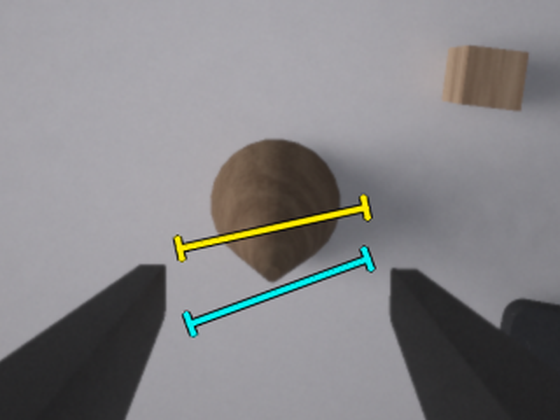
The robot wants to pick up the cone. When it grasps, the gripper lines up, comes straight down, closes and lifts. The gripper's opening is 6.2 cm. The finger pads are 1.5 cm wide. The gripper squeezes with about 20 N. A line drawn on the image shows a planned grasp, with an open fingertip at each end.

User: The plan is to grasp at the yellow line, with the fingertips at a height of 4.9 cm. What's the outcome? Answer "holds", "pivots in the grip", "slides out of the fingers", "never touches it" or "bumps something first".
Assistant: holds
